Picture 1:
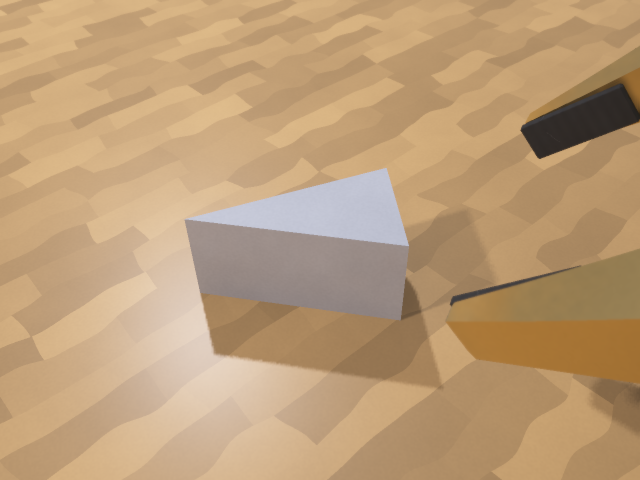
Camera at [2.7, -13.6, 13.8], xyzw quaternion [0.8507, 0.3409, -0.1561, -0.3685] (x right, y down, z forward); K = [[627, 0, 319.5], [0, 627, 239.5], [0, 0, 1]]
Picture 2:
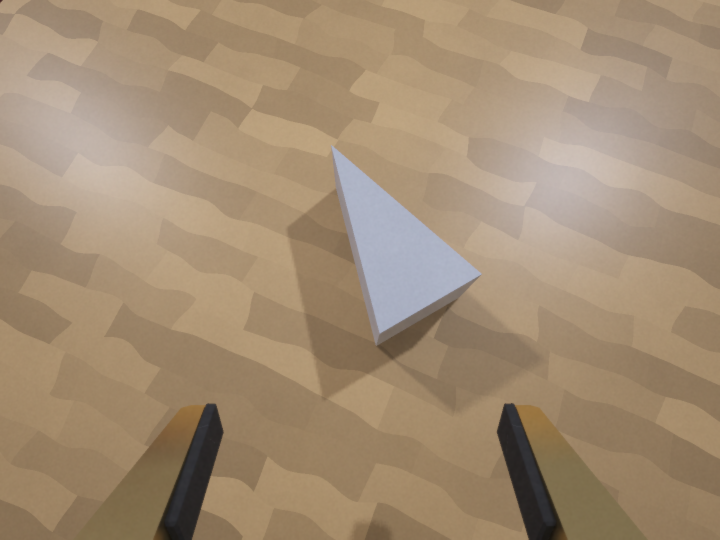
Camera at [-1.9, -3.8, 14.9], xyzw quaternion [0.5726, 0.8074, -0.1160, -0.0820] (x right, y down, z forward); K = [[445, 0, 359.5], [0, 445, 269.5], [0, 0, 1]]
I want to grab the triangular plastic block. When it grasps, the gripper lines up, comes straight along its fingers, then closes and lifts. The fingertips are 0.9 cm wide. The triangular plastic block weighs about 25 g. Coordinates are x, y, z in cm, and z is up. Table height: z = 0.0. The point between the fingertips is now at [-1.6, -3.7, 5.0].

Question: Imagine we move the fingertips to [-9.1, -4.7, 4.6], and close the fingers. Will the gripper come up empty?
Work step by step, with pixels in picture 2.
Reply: Open fingertips: [306, 123] and [528, 123]
Their height above the table: 4.6 cm
Way in: clear.
Between the pads: nothing. They close 1.8 cm to the side of it.
Answer: Yes
